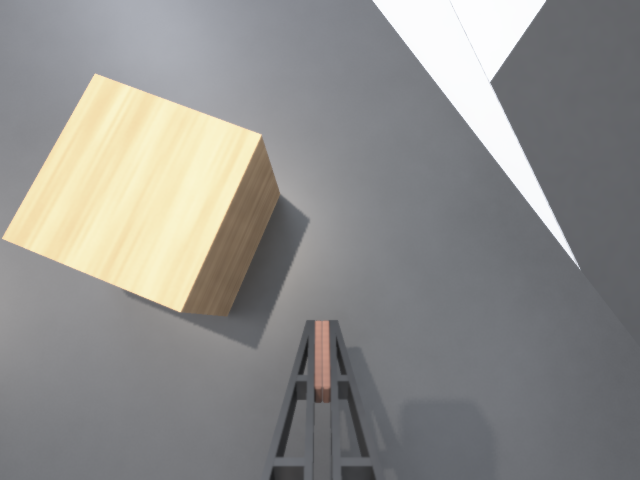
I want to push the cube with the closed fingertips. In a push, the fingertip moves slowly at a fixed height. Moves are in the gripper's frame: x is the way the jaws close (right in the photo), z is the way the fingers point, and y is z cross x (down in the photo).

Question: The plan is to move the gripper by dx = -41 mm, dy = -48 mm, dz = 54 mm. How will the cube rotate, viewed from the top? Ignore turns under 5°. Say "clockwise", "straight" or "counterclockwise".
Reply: counterclockwise

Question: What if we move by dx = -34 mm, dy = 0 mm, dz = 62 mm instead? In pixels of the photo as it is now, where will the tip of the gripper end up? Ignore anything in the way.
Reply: [248, 223]

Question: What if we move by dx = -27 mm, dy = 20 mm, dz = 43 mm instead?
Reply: [262, 285]
